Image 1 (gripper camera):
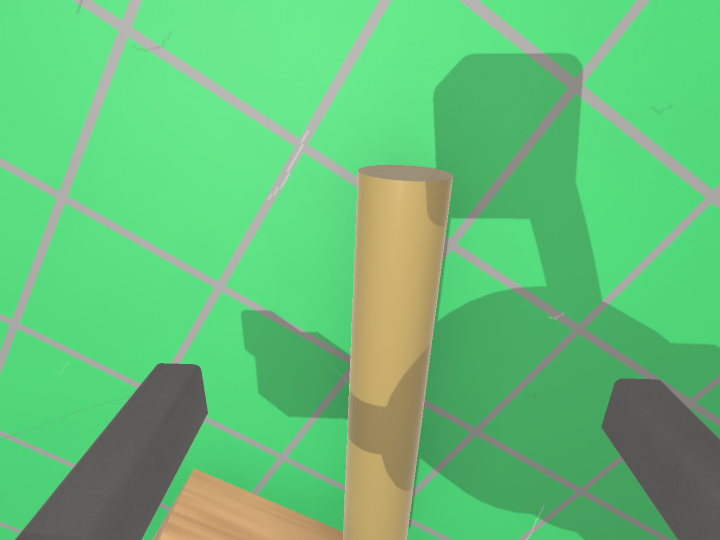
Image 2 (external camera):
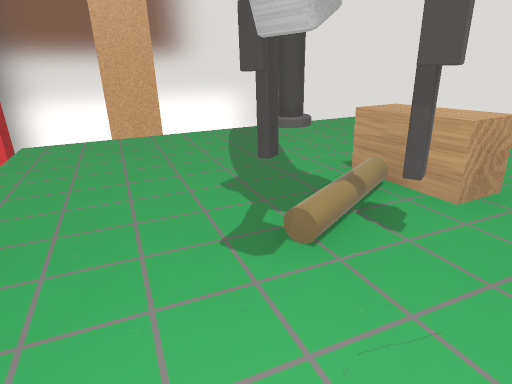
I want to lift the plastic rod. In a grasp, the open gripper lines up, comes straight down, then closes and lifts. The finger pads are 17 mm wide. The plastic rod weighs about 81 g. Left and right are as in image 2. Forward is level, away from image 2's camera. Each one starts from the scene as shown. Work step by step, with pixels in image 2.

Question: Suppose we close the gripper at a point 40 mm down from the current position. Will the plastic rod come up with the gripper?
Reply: Open fingertips: (274, 199) and (397, 226)
Their height above the table: 4 mm
Way in: clear.
The fingers overlap it by 23 mm from their tips.
Width at the pads: 27 mm
Once gripped, the pads press on it head-on.
Weight: about 81 g
Center of mass: (345, 192), 26 mm horizontally from the middle of where it's gripped
The pads can hold that.
Answer: Yes.

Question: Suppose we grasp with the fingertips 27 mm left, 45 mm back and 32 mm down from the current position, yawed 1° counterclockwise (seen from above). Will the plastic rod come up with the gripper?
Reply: Open fingertips: (241, 212) and (383, 247)
Their height above the table: 12 mm
Way in: clear.
The fingers overlap it by 15 mm from their tips.
Width at the pads: 26 mm
Once gripped, the pads press on it head-on.
Weight: about 81 g
Center of mass: (345, 192), 76 mm horizontally from the middle of where it's gripped
The pads can hold that.
Answer: Yes.

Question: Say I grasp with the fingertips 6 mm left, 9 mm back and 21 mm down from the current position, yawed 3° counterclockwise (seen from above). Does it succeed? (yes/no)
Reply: Open fingertips: (266, 183) and (398, 206)
Their height above the table: 23 mm
Way in: clear.
The fingers overlap it by 4 mm from their tips.
They meet a corner or a slope.
That's too steep for friction to hold.
Answer: no

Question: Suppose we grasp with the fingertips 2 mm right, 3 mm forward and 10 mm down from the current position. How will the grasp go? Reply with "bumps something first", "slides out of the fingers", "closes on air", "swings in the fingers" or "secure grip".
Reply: Open fingertips: (276, 167) and (404, 187)
Their height above the table: 34 mm
Way in: clear.
Between the pads: nothing. They close 7 mm short of it.
Answer: closes on air

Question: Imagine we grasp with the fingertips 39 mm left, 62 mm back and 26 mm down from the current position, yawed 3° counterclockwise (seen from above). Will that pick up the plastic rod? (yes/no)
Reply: Open fingertips: (222, 215) and (375, 253)
Their height above the table: 18 mm
Way in: clear.
Between the pads: nothing. They close 10 mm to the side of it.
Answer: no

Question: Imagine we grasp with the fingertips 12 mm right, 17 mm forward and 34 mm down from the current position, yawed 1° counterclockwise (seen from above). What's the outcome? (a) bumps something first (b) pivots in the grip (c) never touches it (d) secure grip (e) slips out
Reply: Open fingertips: (285, 187) and (405, 209)
Their height above the table: 10 mm
Way in: clear.
The fingers overlap it by 17 mm from their tips.
Width at the pads: 27 mm
Once gripped, the pads press on it head-on.
Weight: about 81 g
Center of mass: (345, 192), 4 mm horizontally from the middle of where it's gripped
The pads can hold that.
Answer: d

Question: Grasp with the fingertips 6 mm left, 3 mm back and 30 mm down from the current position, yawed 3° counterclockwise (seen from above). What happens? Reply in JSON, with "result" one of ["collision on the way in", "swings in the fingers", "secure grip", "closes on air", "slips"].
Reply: Open fingertips: (266, 191) and (394, 215)
Their height above the table: 14 mm
Way in: clear.
The fingers overlap it by 13 mm from their tips.
Width at the pads: 27 mm
Once gripped, the pads press on it about 10° from head-on.
Weight: about 81 g
Center of mass: (345, 192), 31 mm horizontally from the middle of where it's gripped
The pads can hold that.
Answer: {"result": "secure grip"}

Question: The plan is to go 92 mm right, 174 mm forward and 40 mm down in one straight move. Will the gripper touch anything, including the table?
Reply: Path of the gripper's tip: (332, 164) to (371, 157)
Height above the table: 44 mm to 4 mm
After 84 mm, a finger hits the block at (441, 117).
Answer: Yes.
